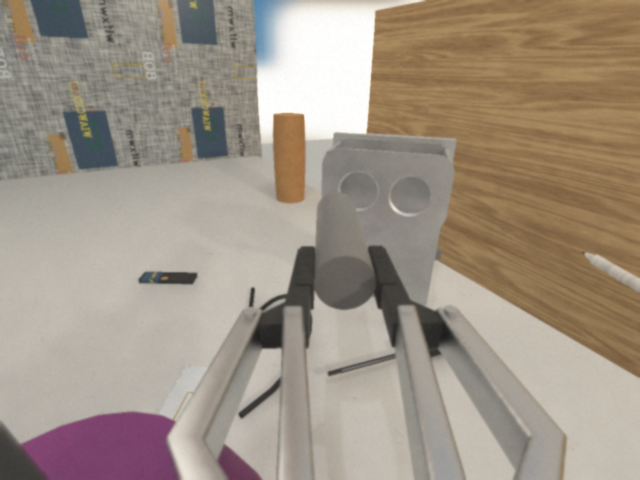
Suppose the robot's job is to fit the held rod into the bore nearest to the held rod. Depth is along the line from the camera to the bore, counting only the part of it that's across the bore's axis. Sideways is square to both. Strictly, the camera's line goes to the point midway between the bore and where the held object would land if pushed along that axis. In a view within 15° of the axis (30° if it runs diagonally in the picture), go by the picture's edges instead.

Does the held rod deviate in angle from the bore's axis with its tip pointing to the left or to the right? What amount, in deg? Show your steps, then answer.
Tip at (336, 211)
50 mm back along its center line: (339, 241)
If it were straight, that would be at (317, 243)
The difference has a component of 19.2 px to the right
At about 1.85 px/mm, that's 19.2 / 1.85 = 10.4 mm
Its tail end leans asin(10.4 / 50) = 12° that way, so its tip points to the left
=> left, 12°

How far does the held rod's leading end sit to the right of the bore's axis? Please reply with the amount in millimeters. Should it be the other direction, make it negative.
-6.5

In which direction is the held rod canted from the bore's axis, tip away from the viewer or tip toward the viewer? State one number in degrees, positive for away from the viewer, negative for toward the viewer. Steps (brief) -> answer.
Tip at (336, 211)
50 mm back along its center line: (339, 241)
If it were straight, that would be at (317, 243)
The difference has a component of 11.0 px toward the viewer
At about 1.62 px/mm, that's 11.0 / 1.62 = 6.8 mm
Its tail end leans asin(6.8 / 50) = 8° that way, so its tip points away from the viewer
=> +8

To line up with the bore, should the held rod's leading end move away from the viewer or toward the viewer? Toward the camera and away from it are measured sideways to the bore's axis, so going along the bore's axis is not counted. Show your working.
Tip at (336, 211), bore at (358, 191)
Gap along the axis ≈ 30.7 mm
Pushed straight in, it lands at (344, 196)
Its miss has a component of 11.4 px away from the viewer
Scale that way ≈ 1.29 px/mm
Offset = 11.4 / 1.29 = 8.8 mm
=> toward
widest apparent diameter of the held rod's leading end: 39 px
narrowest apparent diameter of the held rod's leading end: 37 px
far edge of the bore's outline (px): (349, 206)
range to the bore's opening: 26.1 cm
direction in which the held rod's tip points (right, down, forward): [0.00, -0.40, 0.91]
